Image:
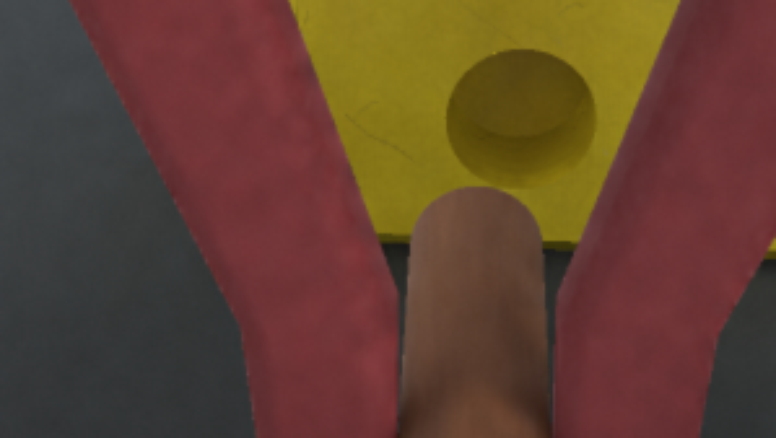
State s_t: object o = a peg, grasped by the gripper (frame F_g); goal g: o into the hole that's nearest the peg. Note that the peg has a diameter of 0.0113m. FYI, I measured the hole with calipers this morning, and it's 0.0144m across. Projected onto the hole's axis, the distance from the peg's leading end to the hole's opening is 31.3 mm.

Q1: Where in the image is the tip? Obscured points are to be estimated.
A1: (476, 242)

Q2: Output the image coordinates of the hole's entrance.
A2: (520, 120)

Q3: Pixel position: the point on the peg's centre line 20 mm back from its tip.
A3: (475, 338)

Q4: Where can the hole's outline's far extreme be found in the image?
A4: (521, 189)

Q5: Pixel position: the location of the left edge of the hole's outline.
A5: (445, 121)

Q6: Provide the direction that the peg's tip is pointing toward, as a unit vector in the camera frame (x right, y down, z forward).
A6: [0.12, -0.42, 0.90]

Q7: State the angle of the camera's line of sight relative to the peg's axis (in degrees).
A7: 22.4

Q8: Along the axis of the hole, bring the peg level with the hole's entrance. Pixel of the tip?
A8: (477, 119)

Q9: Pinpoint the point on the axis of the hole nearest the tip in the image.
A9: (524, 244)

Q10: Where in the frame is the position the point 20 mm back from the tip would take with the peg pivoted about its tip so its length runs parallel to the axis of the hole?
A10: (475, 338)

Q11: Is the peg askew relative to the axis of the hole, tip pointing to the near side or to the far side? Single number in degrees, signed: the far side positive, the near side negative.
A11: 0.0
